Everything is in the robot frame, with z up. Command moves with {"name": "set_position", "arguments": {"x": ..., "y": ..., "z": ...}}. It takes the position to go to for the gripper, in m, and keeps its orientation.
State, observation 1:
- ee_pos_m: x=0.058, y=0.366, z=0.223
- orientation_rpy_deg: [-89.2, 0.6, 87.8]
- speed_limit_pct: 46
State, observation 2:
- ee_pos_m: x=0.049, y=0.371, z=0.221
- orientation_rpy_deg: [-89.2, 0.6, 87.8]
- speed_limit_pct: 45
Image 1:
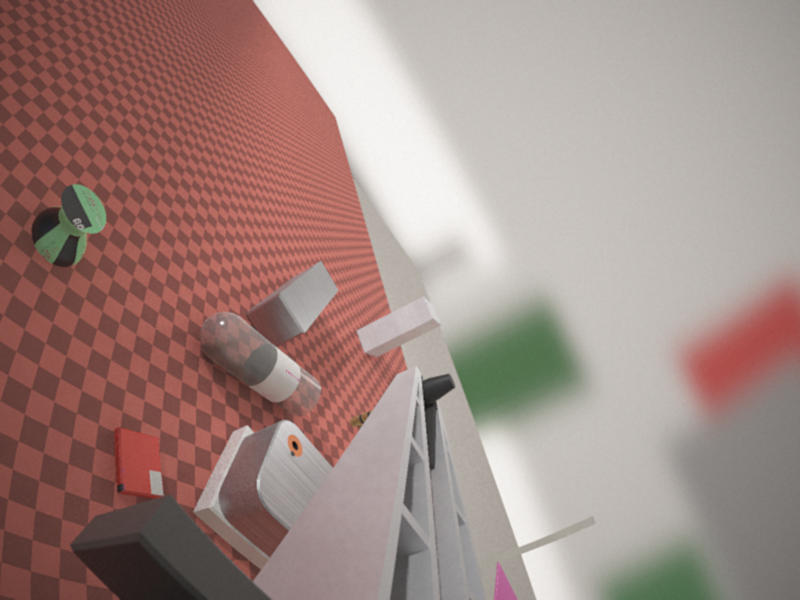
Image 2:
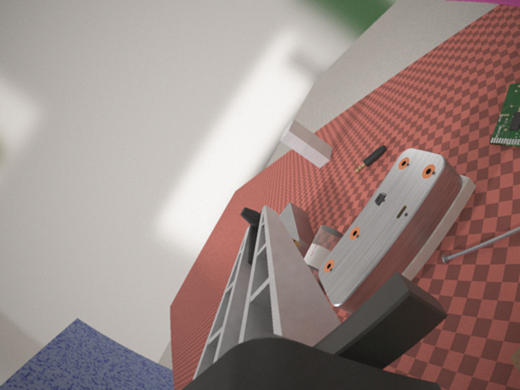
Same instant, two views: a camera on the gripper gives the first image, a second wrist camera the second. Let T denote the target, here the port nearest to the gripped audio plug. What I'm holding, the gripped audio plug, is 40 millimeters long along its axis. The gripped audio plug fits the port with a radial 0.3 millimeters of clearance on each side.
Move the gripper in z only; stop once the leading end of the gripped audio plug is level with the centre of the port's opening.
{"name": "set_position", "arguments": {"x": 0.049, "y": 0.371, "z": 0.196}}
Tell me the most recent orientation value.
[-89.2, 0.6, 87.8]
